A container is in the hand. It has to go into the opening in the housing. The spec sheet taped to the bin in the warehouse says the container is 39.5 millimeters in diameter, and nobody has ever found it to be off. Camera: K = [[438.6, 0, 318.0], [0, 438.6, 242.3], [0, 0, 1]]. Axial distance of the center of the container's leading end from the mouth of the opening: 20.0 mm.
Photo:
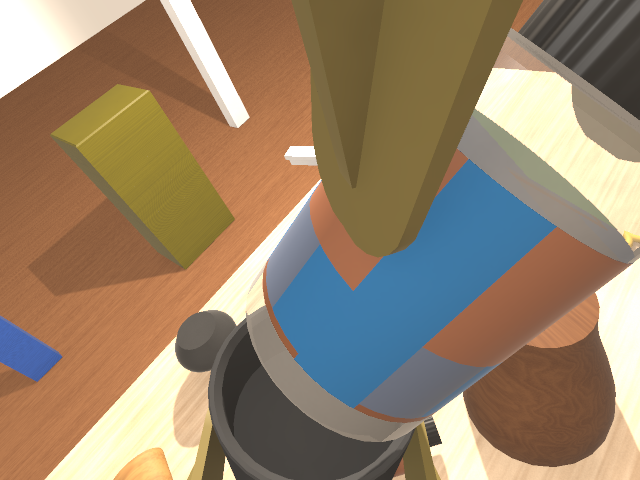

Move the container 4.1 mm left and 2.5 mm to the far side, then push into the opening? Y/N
No. Swing the container's rear end 29° left and 12° to the near side, pivoting on its leading end. Then make that move, and push it straight in.
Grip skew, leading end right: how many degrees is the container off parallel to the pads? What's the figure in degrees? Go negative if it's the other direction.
-31
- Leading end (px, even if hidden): (336, 343)
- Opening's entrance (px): (315, 377)
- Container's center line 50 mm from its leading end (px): (538, 126)
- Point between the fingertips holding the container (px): (492, 180)
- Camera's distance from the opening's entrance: 10.4 cm
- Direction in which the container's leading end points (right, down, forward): [-0.51, 0.69, 0.51]
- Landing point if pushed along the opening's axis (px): (332, 389)
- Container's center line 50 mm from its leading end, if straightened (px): (356, 102)
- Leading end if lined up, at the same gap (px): (315, 330)
